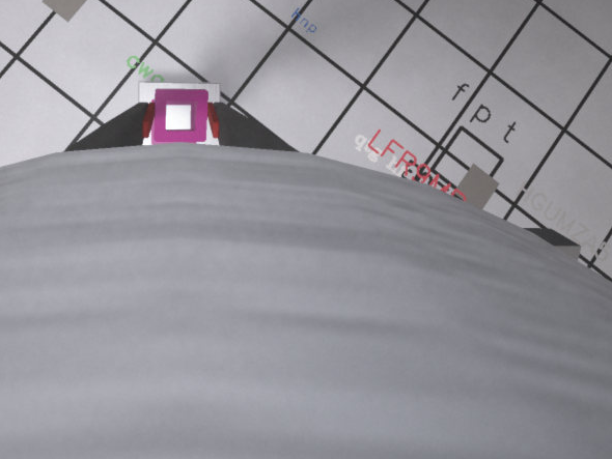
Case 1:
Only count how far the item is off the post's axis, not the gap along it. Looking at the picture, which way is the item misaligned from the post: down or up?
Up
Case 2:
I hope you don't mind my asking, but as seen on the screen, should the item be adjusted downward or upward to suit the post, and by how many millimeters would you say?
Downward, 1.7 mm
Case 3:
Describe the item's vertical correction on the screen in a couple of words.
Move it down
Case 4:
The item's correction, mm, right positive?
-1.3 mm
